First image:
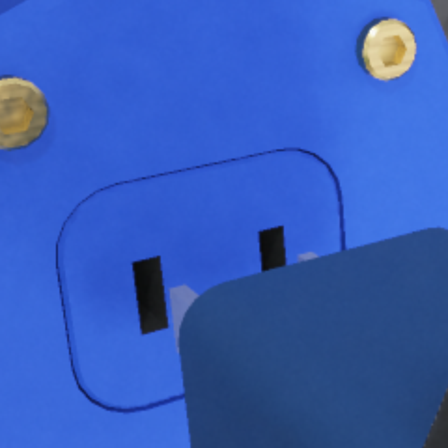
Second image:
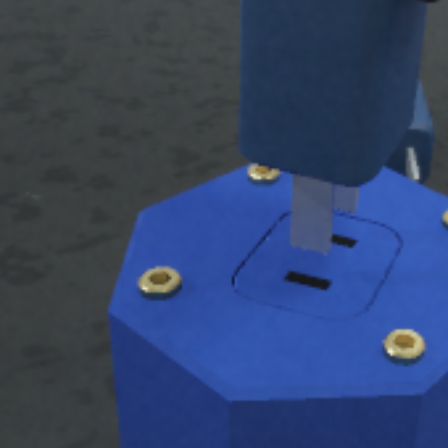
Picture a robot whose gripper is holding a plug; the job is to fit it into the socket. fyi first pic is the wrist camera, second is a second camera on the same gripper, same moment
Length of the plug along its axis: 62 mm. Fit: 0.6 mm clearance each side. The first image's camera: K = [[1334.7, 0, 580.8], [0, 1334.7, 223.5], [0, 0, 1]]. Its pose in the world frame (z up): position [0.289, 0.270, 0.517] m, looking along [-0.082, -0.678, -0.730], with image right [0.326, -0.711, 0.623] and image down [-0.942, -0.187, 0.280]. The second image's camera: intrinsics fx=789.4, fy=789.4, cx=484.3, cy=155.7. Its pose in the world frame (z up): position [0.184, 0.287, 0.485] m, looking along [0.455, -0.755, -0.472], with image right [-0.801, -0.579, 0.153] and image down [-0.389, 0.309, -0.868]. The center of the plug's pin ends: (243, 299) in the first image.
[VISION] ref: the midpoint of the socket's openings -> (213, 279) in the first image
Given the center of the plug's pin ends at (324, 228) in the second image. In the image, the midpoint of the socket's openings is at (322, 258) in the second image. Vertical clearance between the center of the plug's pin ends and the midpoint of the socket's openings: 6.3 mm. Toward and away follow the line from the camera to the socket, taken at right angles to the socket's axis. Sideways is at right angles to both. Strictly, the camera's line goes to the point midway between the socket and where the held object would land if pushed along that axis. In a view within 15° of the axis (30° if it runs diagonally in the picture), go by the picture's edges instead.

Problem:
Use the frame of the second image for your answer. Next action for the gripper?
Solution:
It's lined up and straight, so push it straight in.
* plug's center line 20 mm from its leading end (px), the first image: (349, 377)
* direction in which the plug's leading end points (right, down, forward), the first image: [-0.62, -0.28, 0.73]
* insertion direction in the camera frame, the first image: [-0.62, -0.28, 0.73]
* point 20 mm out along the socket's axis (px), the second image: (329, 157)
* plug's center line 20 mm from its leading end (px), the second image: (332, 122)
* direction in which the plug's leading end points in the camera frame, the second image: [-0.16, 0.87, 0.47]
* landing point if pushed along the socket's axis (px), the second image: (322, 258)
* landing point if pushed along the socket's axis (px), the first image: (215, 278)

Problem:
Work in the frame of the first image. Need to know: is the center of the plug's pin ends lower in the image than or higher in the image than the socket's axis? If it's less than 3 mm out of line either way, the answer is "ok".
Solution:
ok
